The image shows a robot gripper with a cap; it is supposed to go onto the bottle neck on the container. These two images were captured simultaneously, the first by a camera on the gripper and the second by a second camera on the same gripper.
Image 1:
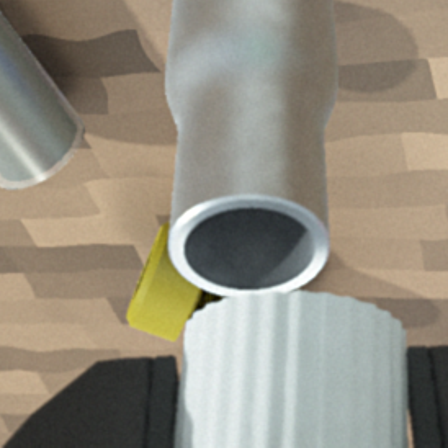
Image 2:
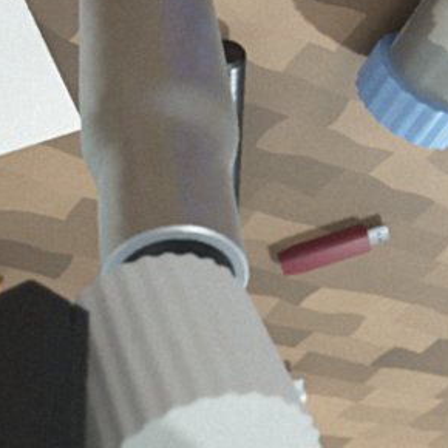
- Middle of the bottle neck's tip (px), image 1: (249, 250)
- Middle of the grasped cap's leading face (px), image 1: (296, 335)
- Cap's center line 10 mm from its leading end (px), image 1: (292, 424)
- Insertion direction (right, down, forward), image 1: [-0.06, -0.66, 0.75]
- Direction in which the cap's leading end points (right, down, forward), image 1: [0.01, -0.81, 0.59]
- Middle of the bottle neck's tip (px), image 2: (174, 282)
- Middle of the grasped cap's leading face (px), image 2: (152, 337)
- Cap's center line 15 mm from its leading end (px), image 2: (188, 432)
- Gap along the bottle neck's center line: 1.2 cm
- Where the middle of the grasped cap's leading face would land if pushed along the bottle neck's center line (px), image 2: (146, 262)
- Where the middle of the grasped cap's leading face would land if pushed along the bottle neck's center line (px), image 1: (294, 250)
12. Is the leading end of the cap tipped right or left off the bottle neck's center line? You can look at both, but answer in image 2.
Left
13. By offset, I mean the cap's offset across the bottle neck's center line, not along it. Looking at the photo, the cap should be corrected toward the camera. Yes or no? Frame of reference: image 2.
No
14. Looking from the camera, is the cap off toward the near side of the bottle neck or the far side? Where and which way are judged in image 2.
Near side
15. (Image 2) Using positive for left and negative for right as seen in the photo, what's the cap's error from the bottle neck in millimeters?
+3 mm
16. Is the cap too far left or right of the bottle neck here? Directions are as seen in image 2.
left
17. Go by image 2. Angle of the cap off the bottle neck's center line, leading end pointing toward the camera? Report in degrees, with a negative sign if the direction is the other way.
-6
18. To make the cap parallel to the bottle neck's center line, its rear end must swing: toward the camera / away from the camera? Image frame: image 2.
Away
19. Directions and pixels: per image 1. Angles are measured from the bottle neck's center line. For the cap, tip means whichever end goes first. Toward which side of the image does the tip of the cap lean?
Right
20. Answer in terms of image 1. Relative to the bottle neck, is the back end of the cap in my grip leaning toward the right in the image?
No
